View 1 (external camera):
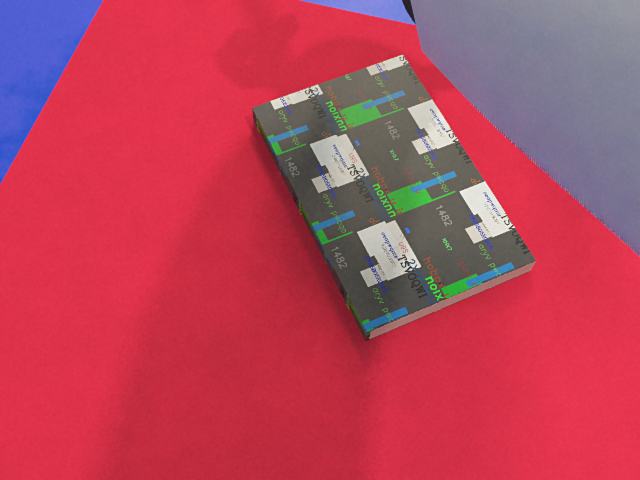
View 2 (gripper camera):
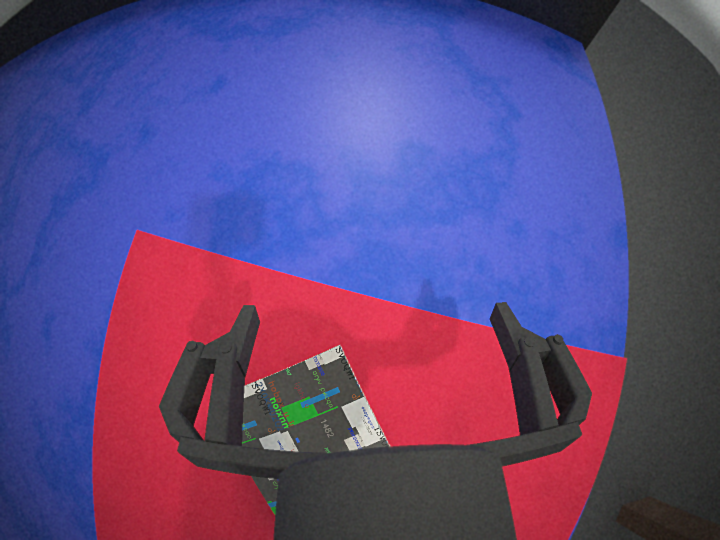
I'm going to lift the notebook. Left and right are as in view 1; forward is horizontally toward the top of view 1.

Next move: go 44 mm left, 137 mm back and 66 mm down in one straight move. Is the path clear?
No.
